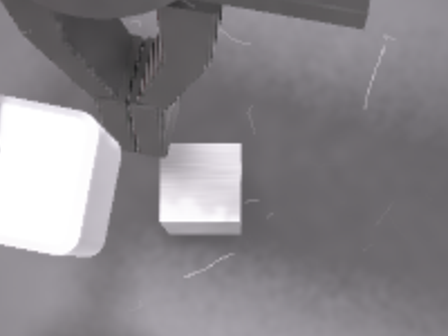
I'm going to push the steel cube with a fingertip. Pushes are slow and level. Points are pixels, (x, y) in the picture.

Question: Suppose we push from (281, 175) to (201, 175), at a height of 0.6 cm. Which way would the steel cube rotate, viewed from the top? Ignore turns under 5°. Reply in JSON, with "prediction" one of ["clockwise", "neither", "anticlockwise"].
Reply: {"prediction": "anticlockwise"}
